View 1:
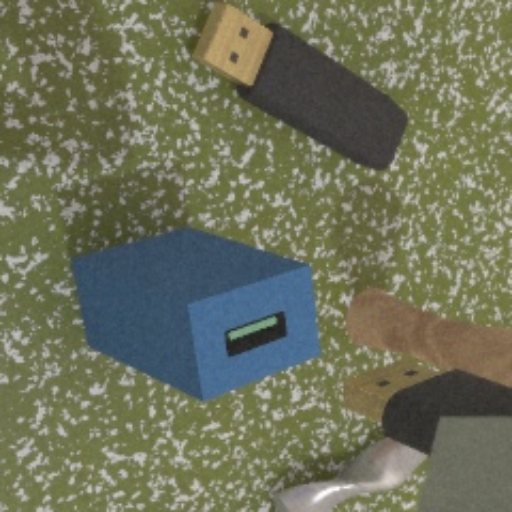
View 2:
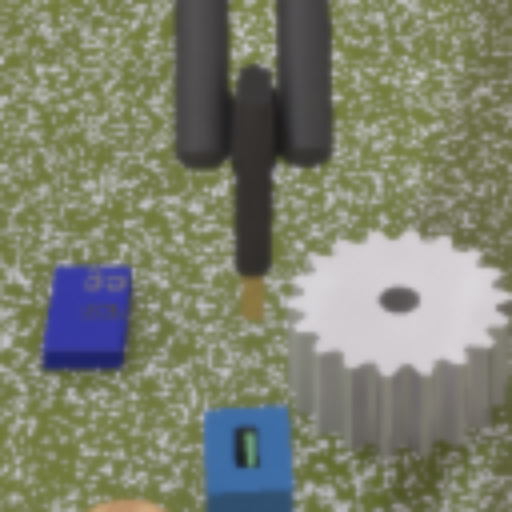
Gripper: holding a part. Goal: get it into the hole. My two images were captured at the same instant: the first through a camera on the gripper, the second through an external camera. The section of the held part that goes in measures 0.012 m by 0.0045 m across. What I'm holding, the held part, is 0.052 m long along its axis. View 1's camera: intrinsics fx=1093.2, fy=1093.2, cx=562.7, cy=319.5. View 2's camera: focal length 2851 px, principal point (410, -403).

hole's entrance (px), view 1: (256, 333)
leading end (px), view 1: (374, 382)
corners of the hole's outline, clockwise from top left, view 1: (223, 331), (284, 310), (287, 336), (227, 358)
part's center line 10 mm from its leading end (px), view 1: (416, 399)
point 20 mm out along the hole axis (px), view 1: (328, 362)
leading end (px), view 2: (252, 302)
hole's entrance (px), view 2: (246, 447)
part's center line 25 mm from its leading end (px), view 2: (253, 200)
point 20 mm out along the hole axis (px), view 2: (245, 371)
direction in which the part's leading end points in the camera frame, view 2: [-0.03, 0.92, 0.39]
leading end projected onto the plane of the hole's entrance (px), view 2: (254, 436)
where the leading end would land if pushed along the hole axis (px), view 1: (240, 329)
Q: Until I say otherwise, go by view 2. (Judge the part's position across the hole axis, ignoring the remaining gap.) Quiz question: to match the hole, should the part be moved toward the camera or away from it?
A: Toward it
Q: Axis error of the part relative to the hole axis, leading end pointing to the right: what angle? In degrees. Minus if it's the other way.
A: -1
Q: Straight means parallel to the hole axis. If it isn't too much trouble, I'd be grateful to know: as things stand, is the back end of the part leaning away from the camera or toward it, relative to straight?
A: Away
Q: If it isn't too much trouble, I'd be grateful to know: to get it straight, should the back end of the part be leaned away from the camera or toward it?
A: Toward
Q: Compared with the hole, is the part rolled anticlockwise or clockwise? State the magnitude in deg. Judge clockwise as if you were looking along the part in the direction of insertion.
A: clockwise, 2°
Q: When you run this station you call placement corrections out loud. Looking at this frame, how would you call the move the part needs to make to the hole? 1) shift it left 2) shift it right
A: 1
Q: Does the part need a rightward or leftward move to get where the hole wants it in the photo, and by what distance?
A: Leftward, 2 mm
